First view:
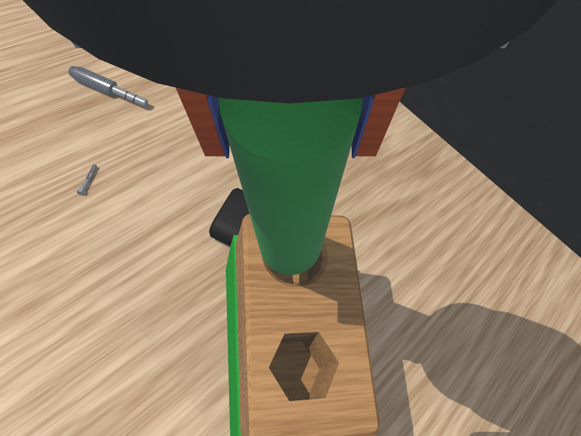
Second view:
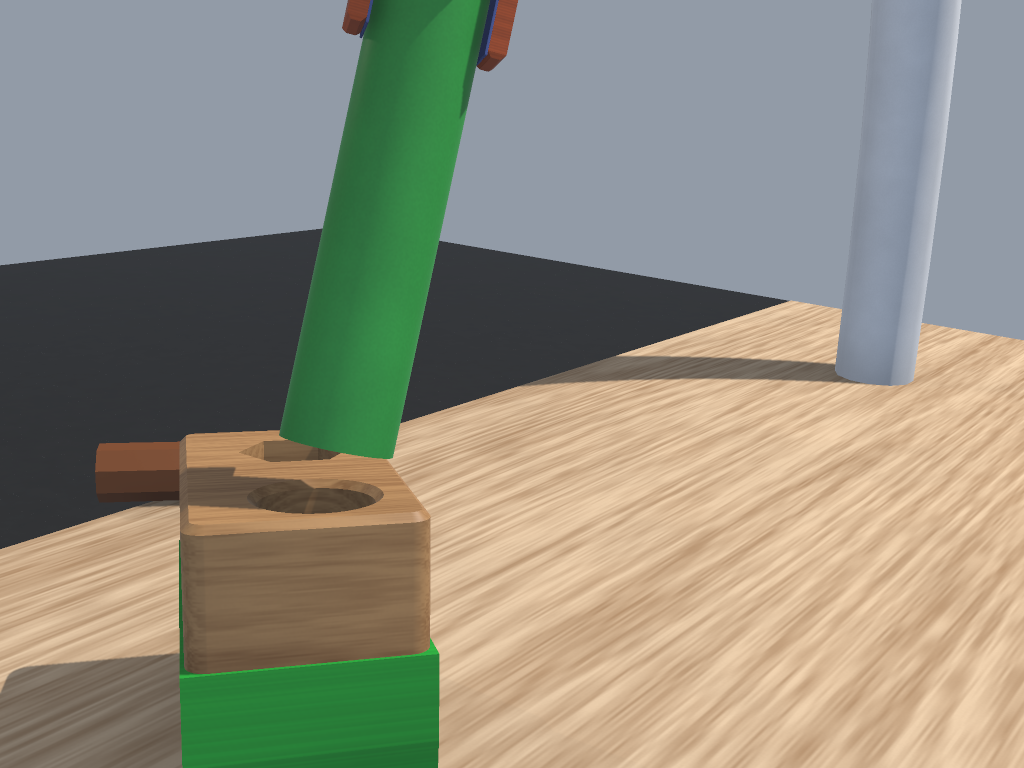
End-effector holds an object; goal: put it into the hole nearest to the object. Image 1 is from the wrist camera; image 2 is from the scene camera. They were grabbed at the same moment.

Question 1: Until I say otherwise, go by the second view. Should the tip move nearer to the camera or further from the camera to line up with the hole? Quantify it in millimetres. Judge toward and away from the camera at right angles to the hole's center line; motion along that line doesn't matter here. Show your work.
The second view: tip at (336, 446), hole at (316, 495)
The first view: tip at (290, 244), hole at (295, 253)
Let g be the gap along the axis, d the offset away from the second view's camera, and s the offset to the right in the second view
s ≈ 5.1 mm
In the second view it looks 11.9 mm out along the axis: 0.97 g + 0.26 d = 11.9
In the first view it looks 2.2 mm out along the axis: 0.4 g - 0.79 d - 0.47 s = 2.2
Solving: g = 12.2 mm, d = 0.3 mm
Final answer: 0.3 mm nearer
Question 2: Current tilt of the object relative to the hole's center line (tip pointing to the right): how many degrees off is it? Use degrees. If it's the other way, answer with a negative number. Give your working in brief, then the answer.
Tip at (336, 446)
50 mm back along its center line: (378, 246)
If it were straight, that would be at (334, 241)
The difference has a component of 44.6 px to the right
At about 4.16 px/mm, that's 44.6 / 4.16 = 10.7 mm
Its back end leans asin(10.7 / 50) = 12° that way, so its tip points to the left
Final answer: -12
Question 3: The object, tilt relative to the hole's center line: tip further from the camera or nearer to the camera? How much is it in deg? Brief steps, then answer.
If it were straight, the object would be seen about 78° from end-on
It's seen about 85° from end-on
Its back end leans 85 - 78 = 7° further from the camera, so its tip points nearer to the camera
Final answer: 7° nearer
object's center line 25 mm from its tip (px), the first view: (290, 229)
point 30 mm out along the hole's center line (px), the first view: (311, 230)
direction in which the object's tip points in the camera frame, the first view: [0.00, 0.31, 0.95]
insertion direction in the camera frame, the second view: [-0.02, 0.99, 0.16]
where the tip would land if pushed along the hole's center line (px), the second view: (336, 494)
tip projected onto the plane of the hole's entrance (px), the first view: (285, 253)
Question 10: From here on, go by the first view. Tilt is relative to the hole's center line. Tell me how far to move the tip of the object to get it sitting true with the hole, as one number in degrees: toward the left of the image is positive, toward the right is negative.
13°
